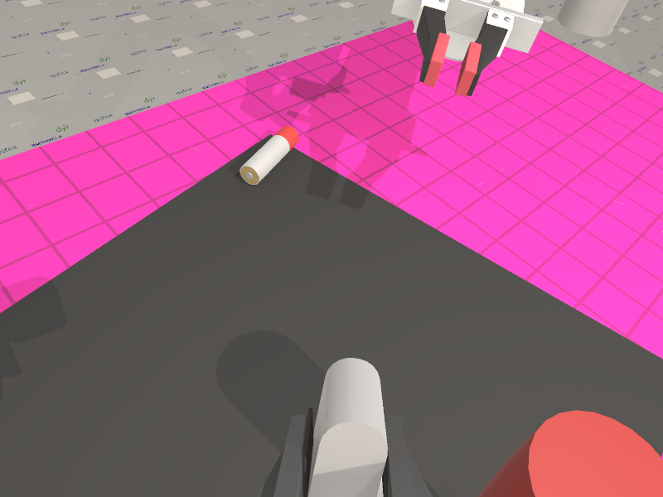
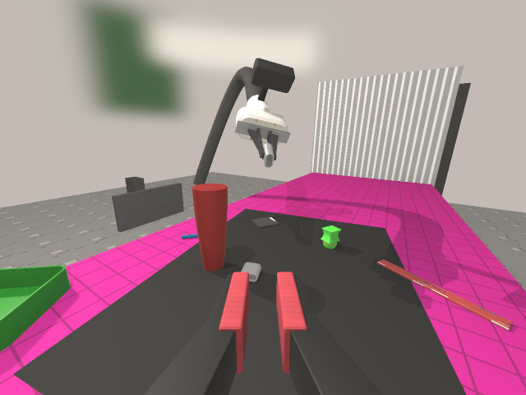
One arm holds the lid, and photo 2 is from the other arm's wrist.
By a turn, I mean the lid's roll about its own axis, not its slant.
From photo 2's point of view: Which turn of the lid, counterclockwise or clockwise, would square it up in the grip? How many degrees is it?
clockwise, 12°
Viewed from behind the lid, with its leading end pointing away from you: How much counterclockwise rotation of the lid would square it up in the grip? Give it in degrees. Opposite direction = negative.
+12
